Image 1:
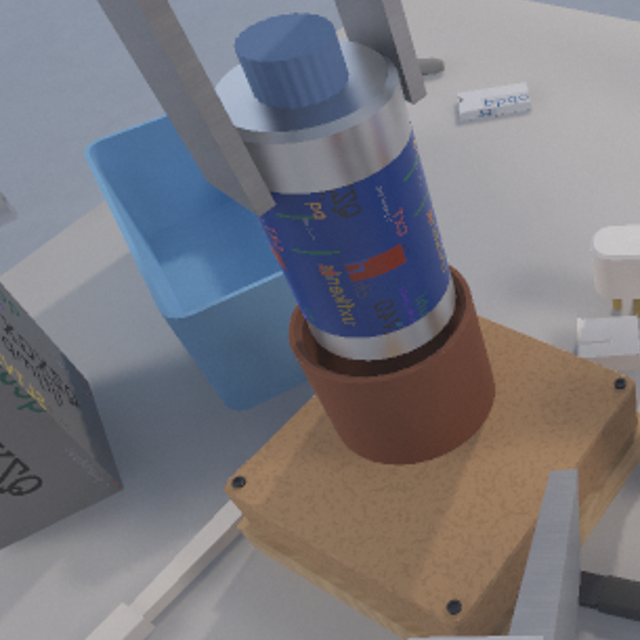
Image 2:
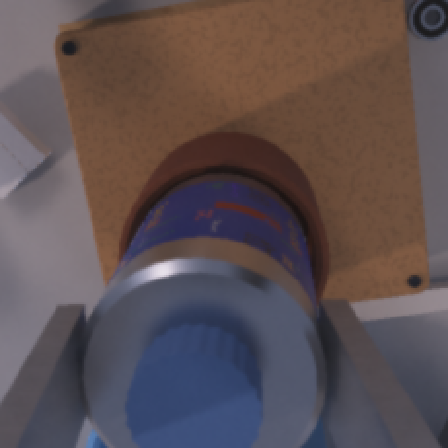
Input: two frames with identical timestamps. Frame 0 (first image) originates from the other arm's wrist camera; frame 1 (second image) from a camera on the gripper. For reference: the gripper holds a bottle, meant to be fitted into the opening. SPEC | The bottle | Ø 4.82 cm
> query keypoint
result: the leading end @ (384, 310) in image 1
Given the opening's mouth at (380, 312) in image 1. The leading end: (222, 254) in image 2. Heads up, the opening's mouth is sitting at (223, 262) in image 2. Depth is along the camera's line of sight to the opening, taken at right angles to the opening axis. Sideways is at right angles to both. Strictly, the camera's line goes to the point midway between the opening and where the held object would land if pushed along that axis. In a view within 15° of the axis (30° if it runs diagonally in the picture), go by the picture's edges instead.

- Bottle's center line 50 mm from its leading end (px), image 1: (338, 184)
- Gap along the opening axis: 3 mm
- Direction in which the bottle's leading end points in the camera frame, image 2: [0.09, -0.29, 0.95]
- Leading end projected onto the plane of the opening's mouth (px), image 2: (222, 252)
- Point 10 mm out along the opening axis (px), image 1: (371, 290)
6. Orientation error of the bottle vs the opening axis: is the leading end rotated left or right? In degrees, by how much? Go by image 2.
Right, 1°
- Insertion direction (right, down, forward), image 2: [0.07, -0.29, 0.95]
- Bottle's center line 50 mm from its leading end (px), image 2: (210, 320)
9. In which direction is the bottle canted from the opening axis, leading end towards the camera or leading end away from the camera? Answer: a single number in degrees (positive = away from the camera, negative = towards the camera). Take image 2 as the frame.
0
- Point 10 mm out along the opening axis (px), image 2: (221, 274)
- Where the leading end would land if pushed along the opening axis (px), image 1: (387, 316)
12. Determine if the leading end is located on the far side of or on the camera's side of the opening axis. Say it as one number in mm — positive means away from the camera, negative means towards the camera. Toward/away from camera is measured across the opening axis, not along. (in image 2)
-3
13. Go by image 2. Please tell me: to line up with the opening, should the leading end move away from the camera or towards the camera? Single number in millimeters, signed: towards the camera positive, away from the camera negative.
-3
